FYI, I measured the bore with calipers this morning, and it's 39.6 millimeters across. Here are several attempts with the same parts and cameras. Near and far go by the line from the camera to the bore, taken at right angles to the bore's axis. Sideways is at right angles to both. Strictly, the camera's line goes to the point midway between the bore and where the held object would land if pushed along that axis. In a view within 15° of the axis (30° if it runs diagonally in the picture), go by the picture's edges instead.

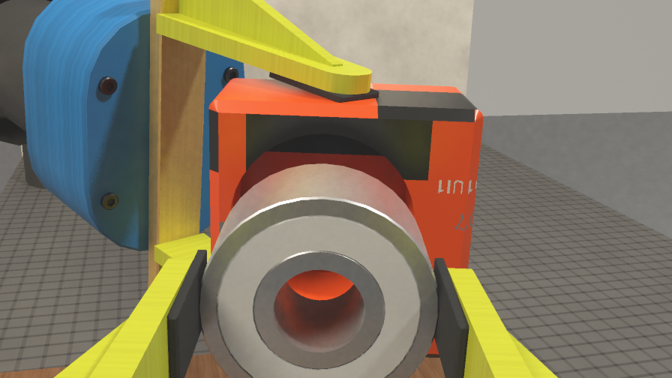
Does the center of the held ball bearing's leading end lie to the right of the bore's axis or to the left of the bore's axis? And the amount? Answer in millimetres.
0.0 mm
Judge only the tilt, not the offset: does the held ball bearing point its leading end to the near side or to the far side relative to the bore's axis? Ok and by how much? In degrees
0 degrees
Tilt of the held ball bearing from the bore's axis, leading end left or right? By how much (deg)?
0 degrees
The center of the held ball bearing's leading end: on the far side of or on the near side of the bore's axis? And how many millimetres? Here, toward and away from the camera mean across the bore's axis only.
0.0 mm
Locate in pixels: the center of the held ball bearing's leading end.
(320, 264)
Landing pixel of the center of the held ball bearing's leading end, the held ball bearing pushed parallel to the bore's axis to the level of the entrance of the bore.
(322, 224)

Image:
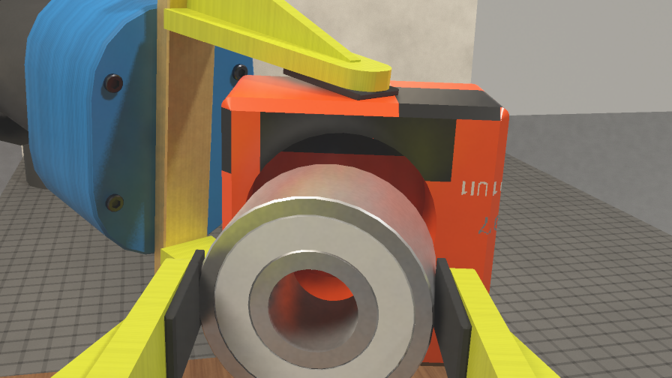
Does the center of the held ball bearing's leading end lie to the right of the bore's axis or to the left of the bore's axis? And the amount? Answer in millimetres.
left, 1.8 mm
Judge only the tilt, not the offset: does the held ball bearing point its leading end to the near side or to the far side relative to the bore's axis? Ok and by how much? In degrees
0 degrees
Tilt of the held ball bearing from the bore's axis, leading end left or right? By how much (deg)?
right, 9 degrees
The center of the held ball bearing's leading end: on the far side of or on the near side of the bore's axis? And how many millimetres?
far side, 1.8 mm
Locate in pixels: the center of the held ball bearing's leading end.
(330, 264)
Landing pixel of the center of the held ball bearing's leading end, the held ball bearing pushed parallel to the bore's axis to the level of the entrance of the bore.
(330, 235)

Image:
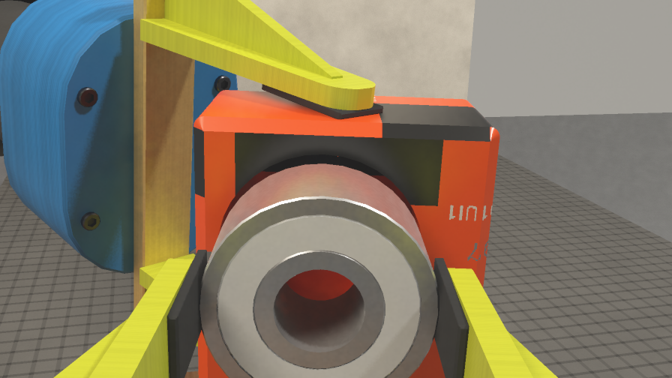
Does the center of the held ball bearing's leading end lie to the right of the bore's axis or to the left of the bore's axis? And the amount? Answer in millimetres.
right, 0.1 mm
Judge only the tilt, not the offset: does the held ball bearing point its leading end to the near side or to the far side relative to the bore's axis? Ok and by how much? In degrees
0 degrees
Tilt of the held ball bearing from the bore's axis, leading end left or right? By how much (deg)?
0 degrees
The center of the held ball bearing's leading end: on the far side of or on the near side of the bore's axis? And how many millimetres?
near side, 0.1 mm
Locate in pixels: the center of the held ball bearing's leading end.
(320, 264)
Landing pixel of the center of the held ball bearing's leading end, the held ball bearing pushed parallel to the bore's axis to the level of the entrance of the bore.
(320, 253)

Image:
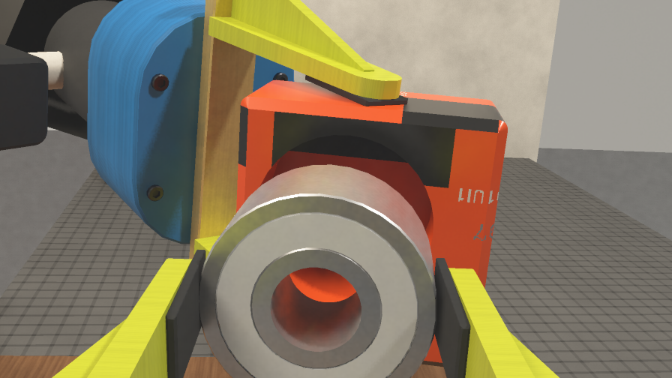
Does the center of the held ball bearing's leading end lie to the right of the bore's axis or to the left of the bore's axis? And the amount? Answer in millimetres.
left, 0.1 mm
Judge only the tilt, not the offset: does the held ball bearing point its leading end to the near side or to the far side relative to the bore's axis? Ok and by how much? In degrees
far side, 1 degree
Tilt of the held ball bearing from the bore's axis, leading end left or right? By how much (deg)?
left, 2 degrees
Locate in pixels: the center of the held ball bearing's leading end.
(327, 266)
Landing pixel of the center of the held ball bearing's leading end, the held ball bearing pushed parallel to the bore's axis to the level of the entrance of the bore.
(341, 223)

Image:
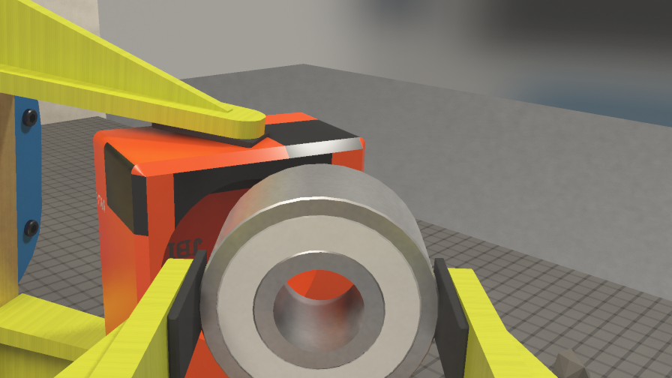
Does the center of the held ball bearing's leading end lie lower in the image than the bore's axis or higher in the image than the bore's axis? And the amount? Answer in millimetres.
higher, 9.2 mm
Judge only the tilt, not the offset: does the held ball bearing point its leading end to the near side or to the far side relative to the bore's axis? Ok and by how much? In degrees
far side, 25 degrees
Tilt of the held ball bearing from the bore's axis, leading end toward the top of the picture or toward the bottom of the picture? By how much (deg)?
up, 21 degrees
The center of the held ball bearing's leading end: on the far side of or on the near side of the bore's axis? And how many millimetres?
near side, 8.5 mm
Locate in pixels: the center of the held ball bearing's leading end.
(320, 264)
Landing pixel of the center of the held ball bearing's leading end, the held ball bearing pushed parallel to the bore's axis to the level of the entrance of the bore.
(247, 210)

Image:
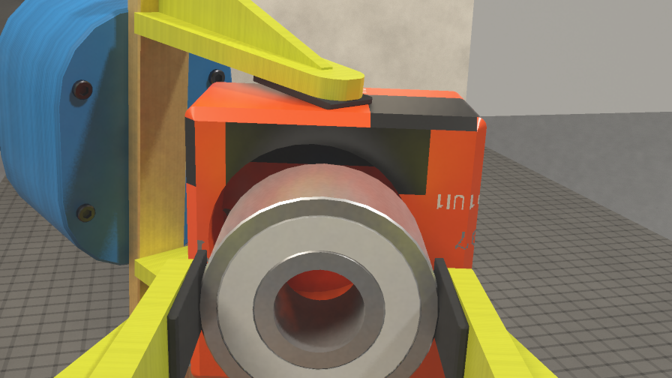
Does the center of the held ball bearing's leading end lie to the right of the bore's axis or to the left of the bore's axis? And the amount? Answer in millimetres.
right, 2.3 mm
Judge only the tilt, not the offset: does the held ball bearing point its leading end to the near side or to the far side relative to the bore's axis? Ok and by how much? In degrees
0 degrees
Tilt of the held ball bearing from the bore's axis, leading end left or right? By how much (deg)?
0 degrees
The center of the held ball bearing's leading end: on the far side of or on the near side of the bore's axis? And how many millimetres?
far side, 1.1 mm
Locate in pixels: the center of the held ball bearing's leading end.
(320, 264)
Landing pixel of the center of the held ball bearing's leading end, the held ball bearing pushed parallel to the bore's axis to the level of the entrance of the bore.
(321, 248)

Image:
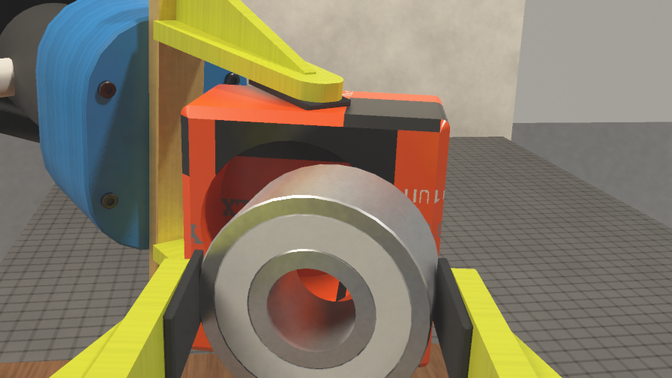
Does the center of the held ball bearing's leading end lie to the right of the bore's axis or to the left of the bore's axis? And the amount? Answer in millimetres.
right, 10.5 mm
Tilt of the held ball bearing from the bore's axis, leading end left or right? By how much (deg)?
right, 6 degrees
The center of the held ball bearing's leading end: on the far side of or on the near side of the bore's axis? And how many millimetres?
near side, 4.9 mm
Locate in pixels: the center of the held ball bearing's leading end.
(333, 265)
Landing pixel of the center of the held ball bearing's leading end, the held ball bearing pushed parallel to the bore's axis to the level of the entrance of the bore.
(342, 223)

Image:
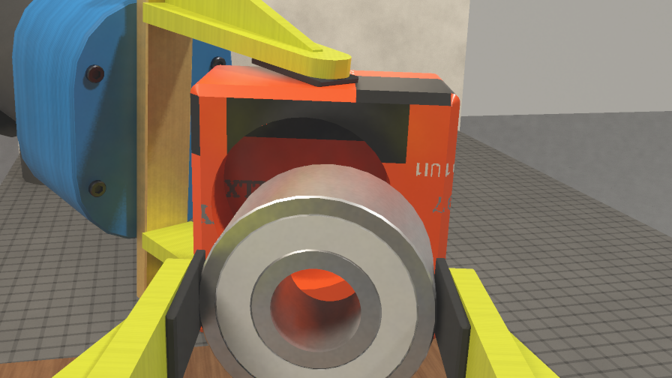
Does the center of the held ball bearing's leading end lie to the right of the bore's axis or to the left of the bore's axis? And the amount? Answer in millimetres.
right, 5.9 mm
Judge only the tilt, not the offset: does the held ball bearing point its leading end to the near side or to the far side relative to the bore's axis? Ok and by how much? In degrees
0 degrees
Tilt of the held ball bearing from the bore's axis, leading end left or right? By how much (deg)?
right, 6 degrees
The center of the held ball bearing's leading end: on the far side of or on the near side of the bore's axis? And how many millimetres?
far side, 2.4 mm
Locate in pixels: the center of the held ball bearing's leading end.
(327, 265)
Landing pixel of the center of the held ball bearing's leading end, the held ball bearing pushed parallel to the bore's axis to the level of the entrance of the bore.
(328, 218)
